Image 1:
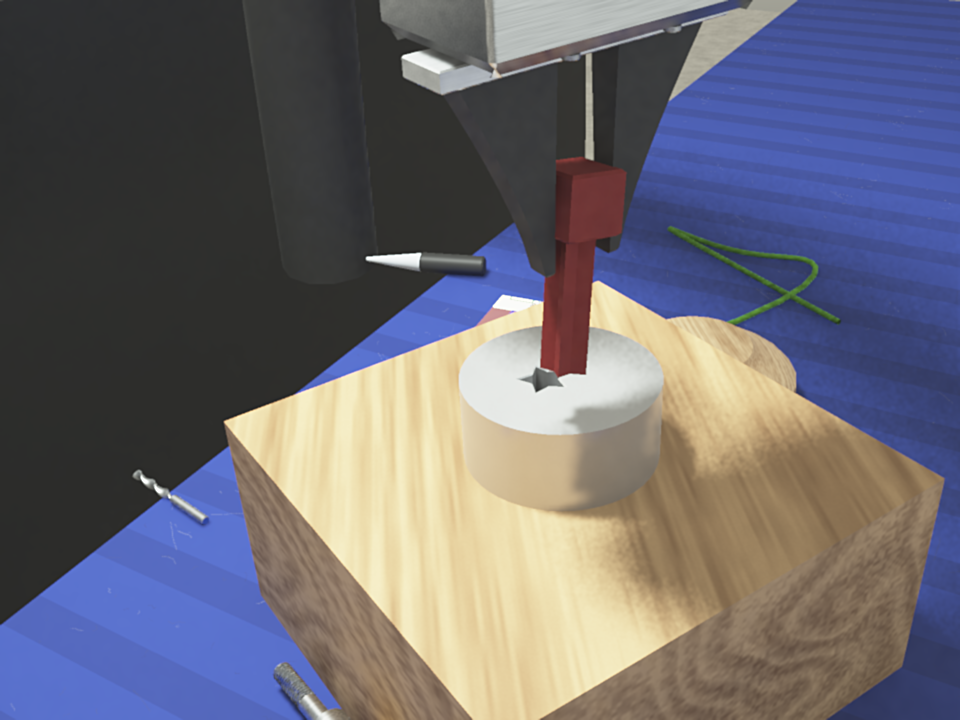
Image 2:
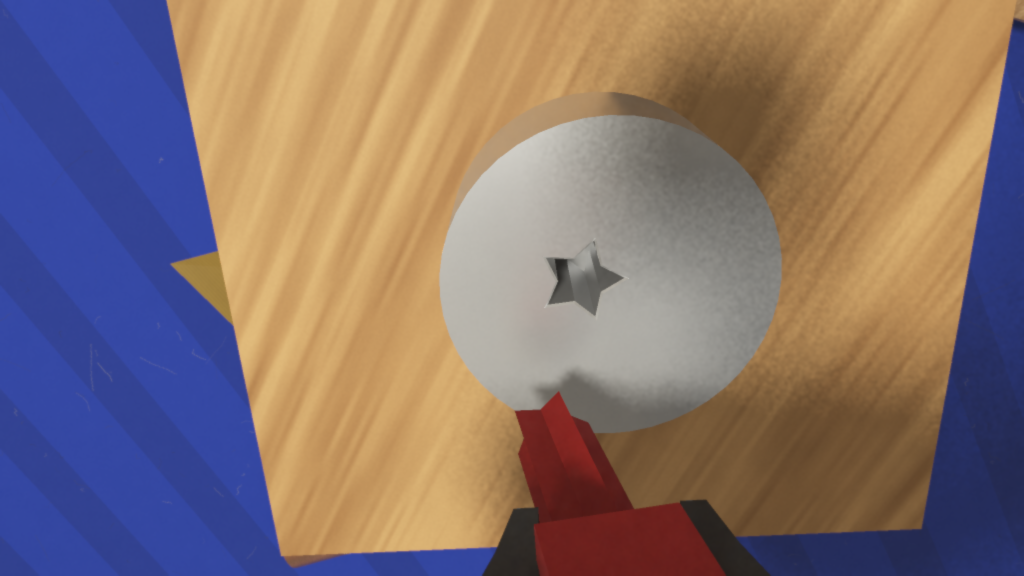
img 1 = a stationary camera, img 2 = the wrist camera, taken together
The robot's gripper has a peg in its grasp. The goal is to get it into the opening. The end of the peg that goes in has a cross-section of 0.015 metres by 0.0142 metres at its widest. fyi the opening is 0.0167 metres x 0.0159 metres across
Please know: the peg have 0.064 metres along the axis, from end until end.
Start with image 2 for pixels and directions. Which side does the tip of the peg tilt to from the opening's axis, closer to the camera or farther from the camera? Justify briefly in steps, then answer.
If it were straight, the peg would be seen about 32° from end-on
It's seen about 29° from end-on
Its rear end leans 32 - 29 = 3° closer to the camera, so its tip points farther from the camera
=> Farther
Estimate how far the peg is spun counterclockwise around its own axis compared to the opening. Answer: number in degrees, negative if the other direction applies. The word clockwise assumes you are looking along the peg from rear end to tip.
1
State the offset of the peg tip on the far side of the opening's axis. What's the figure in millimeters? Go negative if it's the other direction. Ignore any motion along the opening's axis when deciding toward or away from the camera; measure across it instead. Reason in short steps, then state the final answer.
Image 2: tip at [548, 427], opening at [581, 280]
Image 1: tip at [564, 368], opening at [543, 378]
Let g be the gap along the axis, d the offset away from image 2's camera, and s the offset to the right in image 2
s ≈ -10.6 mm
In image 2 it looks 26.2 mm out along the axis: 0.38 g + 0.92 d + 0.08 s = 26.2
In image 1 it looks 2.9 mm out along the axis: 0.84 g - 0.4 d + 0.36 s = 2.9
Solving: g = 18.4 mm, d = 21.8 mm
=> 21.8
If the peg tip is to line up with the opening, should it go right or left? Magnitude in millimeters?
Right, 10.6 mm
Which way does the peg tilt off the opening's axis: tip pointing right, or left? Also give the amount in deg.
Left, 9°
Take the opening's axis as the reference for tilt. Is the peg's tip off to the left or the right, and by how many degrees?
The left, 9°
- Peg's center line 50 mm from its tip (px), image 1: [574, 213]
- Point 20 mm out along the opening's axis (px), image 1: [542, 327]
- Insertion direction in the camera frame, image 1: [0.05, 0.85, 0.53]
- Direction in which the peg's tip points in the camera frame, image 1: [-0.03, 0.92, 0.39]
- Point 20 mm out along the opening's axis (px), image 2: [591, 321]
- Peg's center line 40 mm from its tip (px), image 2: [600, 553]
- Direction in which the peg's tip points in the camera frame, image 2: [-0.14, -0.28, 0.95]
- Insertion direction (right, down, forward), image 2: [0.00, -0.38, 0.93]
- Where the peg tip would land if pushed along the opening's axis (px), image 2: [544, 381]
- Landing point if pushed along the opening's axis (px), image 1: [565, 417]
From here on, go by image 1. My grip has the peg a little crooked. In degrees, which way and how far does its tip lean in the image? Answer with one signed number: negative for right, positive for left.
4°
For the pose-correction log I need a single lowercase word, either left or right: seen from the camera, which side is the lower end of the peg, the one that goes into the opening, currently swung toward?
left
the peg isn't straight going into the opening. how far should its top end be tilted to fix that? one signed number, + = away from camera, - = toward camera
-9°
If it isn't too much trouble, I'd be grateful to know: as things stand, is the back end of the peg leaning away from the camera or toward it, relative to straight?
Away
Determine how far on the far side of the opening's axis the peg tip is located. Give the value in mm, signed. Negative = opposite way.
-23.3
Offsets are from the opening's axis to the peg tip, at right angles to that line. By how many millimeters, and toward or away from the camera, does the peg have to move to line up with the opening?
23.3 mm away from the camera.
